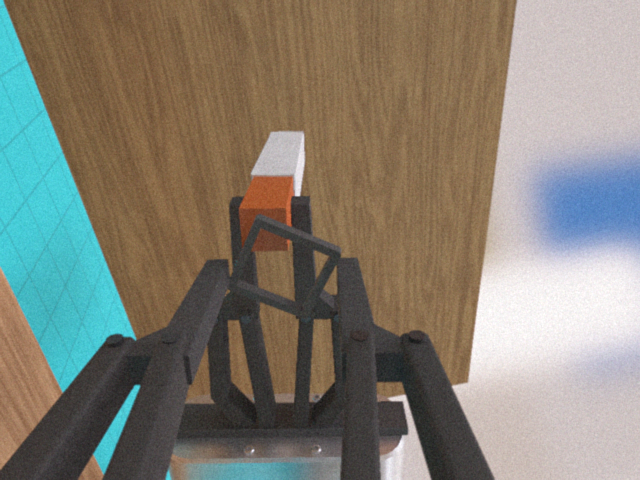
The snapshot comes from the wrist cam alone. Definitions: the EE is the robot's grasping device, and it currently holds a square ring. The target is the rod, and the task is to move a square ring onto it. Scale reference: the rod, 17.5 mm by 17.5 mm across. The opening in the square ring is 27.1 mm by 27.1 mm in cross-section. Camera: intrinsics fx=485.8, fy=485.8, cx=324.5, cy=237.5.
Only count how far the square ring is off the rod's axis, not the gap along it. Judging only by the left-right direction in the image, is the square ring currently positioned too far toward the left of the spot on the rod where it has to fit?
No

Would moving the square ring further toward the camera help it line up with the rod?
Yes

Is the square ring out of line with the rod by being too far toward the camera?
No

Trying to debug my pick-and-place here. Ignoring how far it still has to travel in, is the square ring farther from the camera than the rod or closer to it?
Farther

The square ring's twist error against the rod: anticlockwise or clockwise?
The twist error is clockwise.

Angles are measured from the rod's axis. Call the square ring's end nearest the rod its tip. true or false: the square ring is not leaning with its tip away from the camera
true

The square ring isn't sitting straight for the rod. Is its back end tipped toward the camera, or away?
Away

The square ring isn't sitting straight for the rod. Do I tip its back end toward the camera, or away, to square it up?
Toward

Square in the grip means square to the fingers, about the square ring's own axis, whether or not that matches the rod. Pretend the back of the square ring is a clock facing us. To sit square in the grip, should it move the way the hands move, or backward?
It should move backward, 25°.

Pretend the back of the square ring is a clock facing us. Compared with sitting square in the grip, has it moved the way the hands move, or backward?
It has moved the way the hands move, 25°.

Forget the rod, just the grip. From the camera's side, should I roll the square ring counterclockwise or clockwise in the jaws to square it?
counterclockwise
